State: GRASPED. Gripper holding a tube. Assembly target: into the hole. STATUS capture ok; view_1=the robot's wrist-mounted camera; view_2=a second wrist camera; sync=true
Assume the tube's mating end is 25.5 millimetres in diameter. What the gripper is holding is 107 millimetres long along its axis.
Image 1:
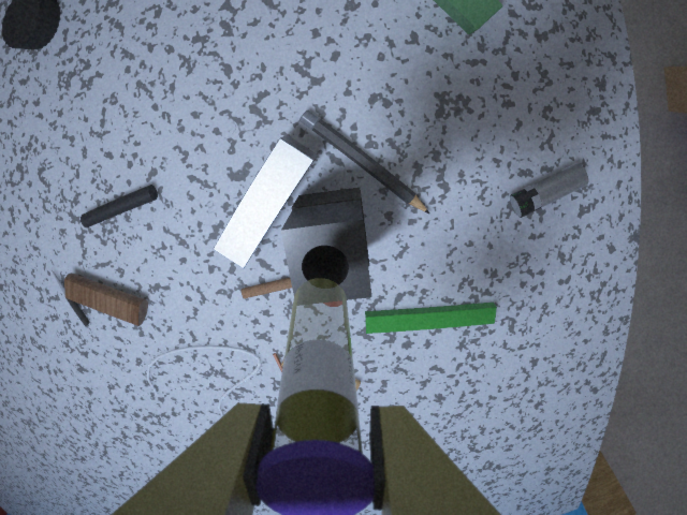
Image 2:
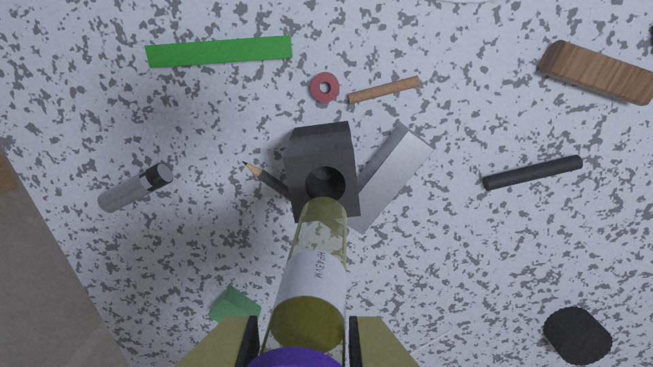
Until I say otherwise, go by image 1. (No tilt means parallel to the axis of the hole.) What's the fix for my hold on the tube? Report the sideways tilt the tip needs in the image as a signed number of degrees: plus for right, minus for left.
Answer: 3°
